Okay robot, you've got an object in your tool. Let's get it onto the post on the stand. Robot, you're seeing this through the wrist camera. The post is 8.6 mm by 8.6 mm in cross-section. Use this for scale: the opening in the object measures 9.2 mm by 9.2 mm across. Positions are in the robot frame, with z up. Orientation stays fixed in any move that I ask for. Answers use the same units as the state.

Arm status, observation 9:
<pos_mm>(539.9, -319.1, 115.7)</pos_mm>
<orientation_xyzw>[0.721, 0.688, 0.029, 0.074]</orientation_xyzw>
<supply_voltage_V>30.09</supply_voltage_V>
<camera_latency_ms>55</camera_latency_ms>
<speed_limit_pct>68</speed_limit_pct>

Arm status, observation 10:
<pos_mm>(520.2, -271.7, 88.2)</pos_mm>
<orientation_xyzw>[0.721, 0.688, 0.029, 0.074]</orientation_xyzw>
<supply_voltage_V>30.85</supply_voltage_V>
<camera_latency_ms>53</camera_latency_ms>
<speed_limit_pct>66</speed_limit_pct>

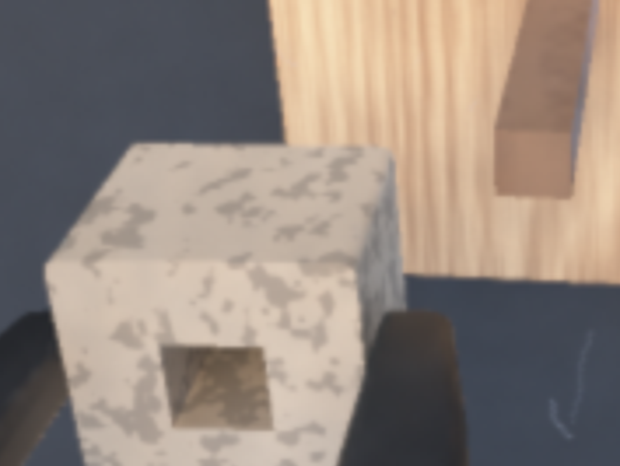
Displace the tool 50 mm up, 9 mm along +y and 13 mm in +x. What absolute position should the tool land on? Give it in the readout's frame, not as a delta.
(533.2, -262.7, 138.2)

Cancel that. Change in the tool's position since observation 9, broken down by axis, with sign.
(-19.7, 47.4, -27.5)

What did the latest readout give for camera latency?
53 ms
